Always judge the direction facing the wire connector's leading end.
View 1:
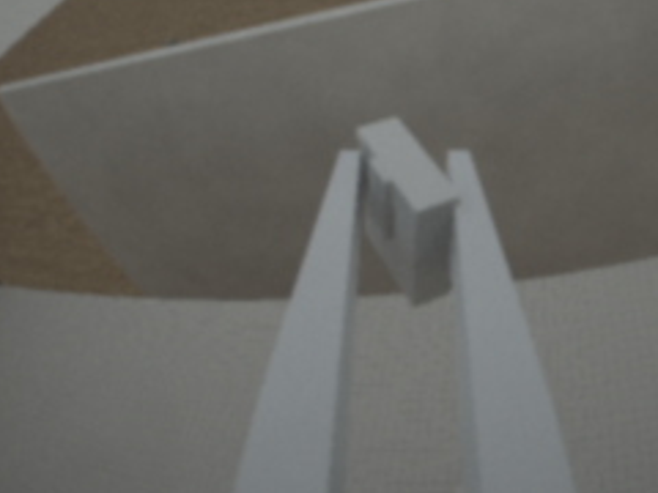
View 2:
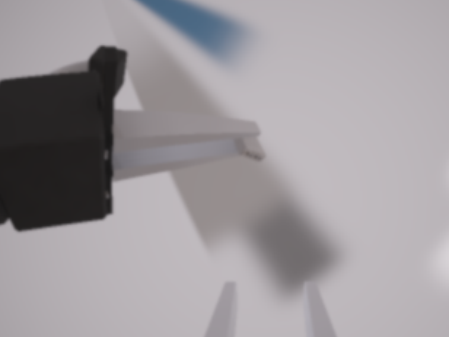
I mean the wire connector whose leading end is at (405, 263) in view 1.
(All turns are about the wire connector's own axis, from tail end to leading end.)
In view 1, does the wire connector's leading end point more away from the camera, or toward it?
Away

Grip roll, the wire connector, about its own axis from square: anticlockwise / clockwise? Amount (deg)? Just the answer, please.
Clockwise, 26 degrees

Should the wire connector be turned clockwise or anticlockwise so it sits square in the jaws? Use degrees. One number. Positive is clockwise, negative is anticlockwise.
-26
